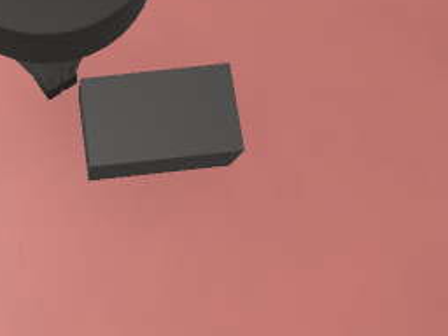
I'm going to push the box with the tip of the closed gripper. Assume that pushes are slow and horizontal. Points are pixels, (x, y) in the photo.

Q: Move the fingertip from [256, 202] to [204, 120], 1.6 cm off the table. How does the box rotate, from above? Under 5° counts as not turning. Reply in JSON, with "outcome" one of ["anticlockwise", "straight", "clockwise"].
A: {"outcome": "anticlockwise"}
